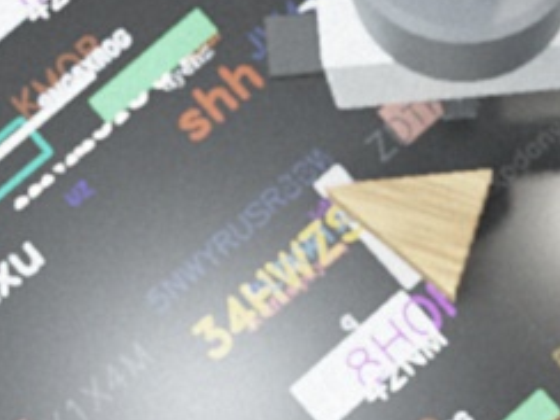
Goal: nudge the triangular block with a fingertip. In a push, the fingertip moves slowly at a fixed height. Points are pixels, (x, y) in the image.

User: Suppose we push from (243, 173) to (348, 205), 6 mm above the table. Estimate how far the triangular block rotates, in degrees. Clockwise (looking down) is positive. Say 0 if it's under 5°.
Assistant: 0
